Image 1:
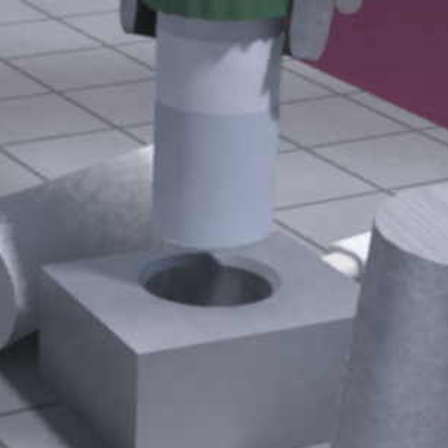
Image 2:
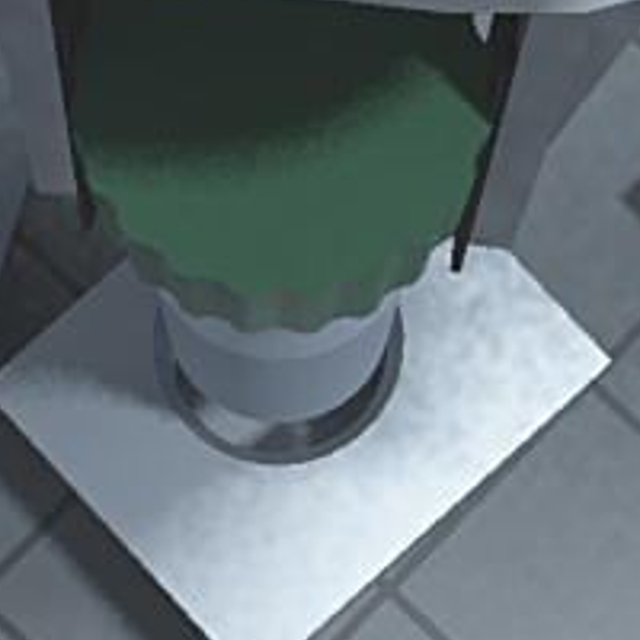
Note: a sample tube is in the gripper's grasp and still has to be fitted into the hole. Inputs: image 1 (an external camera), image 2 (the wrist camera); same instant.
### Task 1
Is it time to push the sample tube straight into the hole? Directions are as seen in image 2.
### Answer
Yes. It's lined up and straight, so slide it straight in.
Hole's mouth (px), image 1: (209, 279)
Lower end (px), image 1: (211, 229)
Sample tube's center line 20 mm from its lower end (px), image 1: (215, 142)
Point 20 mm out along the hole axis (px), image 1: (213, 193)
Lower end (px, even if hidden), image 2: (278, 314)
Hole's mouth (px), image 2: (278, 341)
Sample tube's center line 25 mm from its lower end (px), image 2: (279, 244)
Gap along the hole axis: 11.7 mm
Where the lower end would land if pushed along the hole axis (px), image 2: (278, 341)
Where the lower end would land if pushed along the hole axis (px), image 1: (209, 279)
